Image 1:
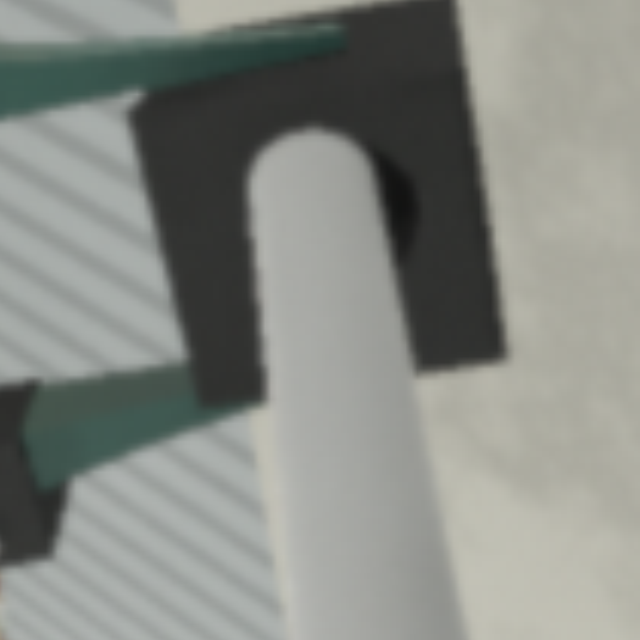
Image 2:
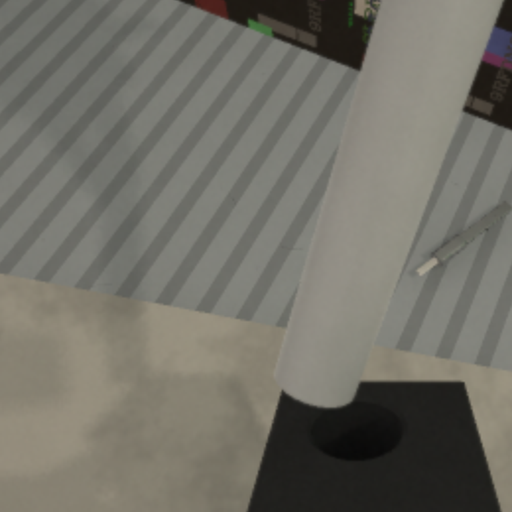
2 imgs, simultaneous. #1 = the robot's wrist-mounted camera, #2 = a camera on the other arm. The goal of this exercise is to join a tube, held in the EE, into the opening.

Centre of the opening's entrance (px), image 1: (350,215)
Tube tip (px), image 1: (311,186)
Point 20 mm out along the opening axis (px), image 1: (340,264)
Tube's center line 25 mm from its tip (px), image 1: (332,322)
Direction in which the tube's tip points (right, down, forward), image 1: [-0.14, -0.67, 0.73]
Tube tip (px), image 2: (315,382)
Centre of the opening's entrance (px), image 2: (357,425)
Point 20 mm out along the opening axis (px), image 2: (354,325)
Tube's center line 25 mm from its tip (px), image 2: (363,235)
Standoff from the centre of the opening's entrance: 10.9 mm
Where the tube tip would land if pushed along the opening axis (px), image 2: (318,434)
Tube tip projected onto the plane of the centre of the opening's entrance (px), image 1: (318,164)
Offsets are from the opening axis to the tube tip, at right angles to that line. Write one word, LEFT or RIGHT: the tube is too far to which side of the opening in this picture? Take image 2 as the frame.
LEFT
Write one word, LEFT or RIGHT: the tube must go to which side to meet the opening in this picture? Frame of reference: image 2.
RIGHT
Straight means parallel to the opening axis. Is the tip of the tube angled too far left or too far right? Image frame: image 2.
Too far left
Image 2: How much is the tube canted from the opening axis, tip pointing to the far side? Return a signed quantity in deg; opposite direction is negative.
-4
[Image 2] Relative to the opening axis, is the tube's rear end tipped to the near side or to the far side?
Far side
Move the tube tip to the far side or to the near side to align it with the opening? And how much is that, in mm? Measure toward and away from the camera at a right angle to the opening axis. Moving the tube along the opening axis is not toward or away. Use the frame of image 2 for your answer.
1.9 mm to the far side
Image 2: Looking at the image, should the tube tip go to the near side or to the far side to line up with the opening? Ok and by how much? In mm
1.9 mm to the far side
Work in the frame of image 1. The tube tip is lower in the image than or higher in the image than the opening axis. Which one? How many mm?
6.1 mm higher
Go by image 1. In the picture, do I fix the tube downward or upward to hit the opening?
Fix it downward in the picture.
